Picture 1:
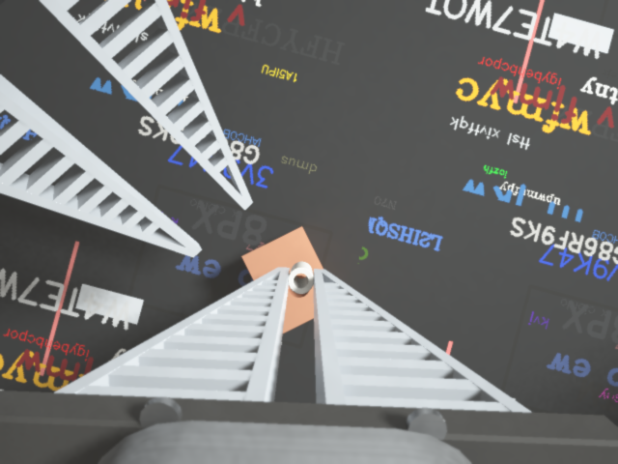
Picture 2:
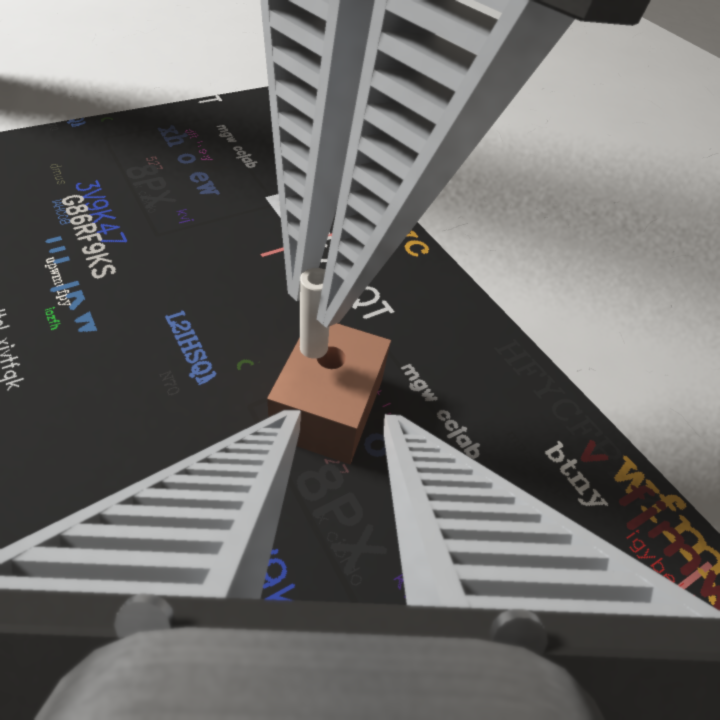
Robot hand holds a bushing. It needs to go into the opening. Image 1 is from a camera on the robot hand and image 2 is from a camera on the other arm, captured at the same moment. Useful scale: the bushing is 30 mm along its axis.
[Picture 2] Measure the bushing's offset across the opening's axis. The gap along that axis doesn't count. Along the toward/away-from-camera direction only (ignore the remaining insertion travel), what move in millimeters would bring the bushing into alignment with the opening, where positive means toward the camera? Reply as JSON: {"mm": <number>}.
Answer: {"mm": -4.6}
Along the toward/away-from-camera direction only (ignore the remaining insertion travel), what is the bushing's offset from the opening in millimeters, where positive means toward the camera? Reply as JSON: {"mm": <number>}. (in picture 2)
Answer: {"mm": 4.6}
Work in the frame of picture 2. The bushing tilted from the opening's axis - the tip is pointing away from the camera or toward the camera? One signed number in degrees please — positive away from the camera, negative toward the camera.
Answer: 0
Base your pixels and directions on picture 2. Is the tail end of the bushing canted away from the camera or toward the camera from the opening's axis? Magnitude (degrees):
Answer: 0 degrees
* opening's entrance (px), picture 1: (299, 286)
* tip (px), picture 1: (301, 272)
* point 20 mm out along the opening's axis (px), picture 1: (298, 293)
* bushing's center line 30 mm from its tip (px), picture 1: (301, 280)
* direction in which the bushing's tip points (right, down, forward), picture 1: [-0.01, 0.01, 1.00]
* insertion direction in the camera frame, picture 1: [-0.01, 0.00, 1.00]
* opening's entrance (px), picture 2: (331, 357)
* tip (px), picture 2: (313, 347)
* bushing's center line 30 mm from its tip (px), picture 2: (316, 278)
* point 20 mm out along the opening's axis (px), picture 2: (334, 317)
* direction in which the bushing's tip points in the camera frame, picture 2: [-0.08, 0.61, 0.78]
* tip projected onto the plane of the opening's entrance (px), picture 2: (312, 367)
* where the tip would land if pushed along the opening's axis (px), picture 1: (301, 269)
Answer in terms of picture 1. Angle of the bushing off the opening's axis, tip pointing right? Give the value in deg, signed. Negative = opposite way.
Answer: 0
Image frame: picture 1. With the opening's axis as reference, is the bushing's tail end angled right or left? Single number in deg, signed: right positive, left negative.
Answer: 0
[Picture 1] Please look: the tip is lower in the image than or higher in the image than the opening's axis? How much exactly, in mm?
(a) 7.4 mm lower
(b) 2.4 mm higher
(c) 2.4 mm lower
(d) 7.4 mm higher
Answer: d
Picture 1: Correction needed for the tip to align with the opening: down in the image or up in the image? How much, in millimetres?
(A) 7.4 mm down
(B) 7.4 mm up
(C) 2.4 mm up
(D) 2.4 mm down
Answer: A
